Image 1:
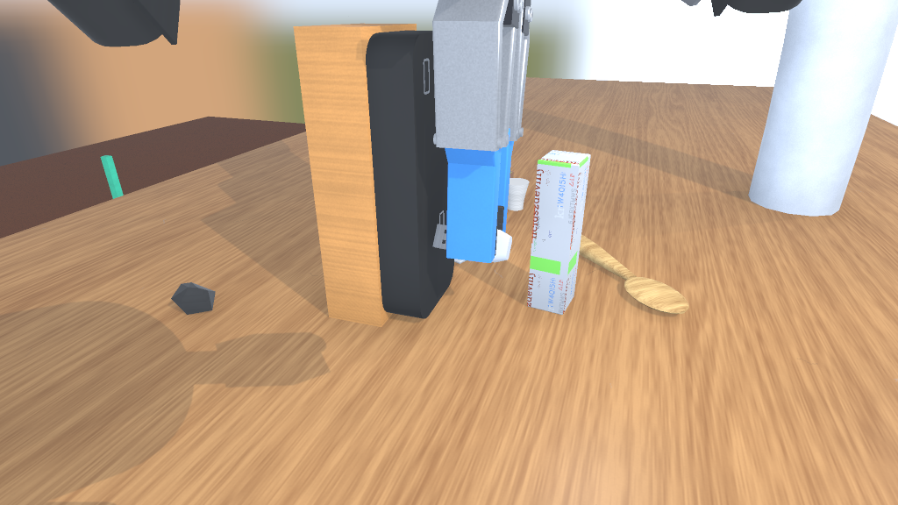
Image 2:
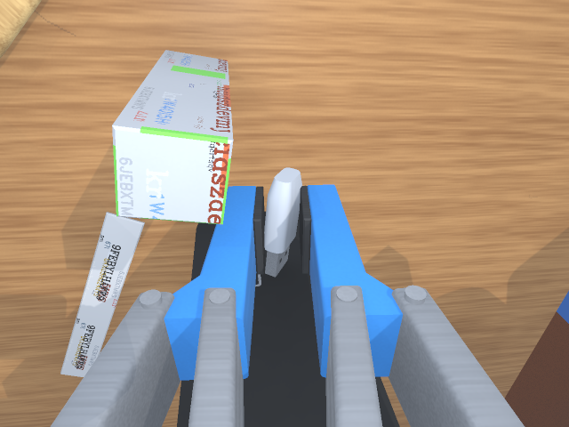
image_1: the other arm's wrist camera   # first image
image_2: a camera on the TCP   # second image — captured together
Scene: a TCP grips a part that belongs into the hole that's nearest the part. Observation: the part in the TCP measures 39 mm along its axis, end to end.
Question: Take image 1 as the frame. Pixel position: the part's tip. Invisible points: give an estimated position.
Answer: [436, 235]
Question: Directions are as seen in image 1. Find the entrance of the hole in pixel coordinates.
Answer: [441, 224]
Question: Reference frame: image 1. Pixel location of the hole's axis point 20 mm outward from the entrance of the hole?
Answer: [477, 229]
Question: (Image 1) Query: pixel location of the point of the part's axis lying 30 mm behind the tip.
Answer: [491, 245]
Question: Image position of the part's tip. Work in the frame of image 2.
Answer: [276, 266]
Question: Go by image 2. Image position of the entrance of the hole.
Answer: [250, 273]
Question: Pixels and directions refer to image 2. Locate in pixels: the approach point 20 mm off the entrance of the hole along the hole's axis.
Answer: [249, 229]
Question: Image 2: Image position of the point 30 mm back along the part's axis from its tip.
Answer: [284, 199]
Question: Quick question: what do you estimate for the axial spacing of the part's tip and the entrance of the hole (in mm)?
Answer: 0.5 mm
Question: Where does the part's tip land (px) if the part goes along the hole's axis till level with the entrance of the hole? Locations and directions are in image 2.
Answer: [276, 267]
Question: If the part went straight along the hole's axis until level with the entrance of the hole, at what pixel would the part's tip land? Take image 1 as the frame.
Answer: [435, 235]
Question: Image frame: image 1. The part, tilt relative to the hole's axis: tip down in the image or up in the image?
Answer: up
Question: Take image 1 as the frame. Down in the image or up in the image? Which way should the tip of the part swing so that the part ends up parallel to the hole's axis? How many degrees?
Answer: down, 2°
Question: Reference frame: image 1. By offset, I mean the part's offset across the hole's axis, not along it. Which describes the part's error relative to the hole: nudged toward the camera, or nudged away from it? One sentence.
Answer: It's nudged toward the camera.
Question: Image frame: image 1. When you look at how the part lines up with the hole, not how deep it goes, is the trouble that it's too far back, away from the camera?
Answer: No
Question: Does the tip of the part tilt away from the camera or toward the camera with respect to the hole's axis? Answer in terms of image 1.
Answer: away
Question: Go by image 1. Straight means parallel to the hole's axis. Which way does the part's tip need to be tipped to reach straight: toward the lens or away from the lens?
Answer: Toward the lens, by 4°.
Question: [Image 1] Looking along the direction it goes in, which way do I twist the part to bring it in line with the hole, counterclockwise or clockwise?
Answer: Twist it 31° counterclockwise.
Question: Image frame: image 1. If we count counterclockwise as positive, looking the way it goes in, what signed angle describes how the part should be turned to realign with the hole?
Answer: 31°
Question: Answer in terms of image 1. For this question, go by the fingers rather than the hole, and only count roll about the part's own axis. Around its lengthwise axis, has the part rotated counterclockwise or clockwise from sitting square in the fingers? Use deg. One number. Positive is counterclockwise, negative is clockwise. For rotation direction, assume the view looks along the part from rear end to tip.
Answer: -24
